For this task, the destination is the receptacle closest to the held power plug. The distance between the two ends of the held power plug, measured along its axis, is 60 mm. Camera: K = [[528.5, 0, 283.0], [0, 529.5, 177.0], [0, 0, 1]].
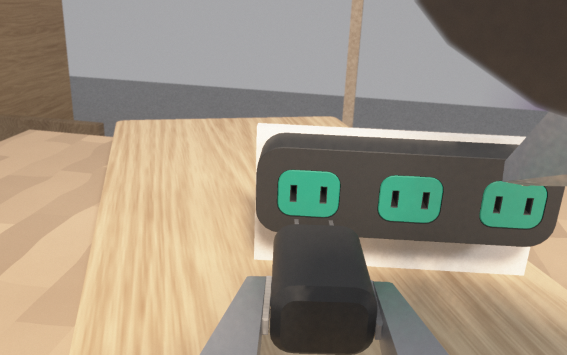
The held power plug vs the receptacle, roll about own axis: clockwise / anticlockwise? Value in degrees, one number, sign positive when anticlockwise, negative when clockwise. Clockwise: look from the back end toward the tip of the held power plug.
0.2

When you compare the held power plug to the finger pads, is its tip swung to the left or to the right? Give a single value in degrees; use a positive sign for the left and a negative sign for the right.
1.1

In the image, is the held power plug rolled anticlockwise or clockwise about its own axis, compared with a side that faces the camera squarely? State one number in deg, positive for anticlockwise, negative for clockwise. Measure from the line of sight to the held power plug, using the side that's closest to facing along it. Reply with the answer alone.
-8.7

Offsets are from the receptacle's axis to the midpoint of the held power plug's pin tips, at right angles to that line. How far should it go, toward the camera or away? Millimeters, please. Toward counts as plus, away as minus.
+1.6 mm

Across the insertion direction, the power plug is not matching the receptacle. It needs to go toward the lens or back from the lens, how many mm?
Toward the lens, 1.6 mm.

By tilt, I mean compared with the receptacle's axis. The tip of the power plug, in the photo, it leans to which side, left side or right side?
left

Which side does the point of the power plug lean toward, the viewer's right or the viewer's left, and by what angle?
The viewer's left, 2.5°

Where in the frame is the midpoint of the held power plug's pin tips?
[313, 226]

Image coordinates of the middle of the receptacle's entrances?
[308, 194]

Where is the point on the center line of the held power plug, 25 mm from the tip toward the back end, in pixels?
[316, 260]

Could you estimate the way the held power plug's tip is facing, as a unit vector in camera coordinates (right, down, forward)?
[0.00, -0.36, 0.93]

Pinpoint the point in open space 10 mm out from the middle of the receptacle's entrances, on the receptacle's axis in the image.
[308, 203]

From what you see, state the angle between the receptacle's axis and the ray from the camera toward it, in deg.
22.0 deg

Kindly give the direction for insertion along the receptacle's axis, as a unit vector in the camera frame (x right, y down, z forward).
[0.05, -0.34, 0.94]

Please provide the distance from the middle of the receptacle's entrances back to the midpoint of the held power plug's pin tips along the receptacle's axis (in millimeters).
28.4 mm

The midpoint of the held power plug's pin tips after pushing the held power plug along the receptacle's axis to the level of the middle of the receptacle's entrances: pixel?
[312, 197]
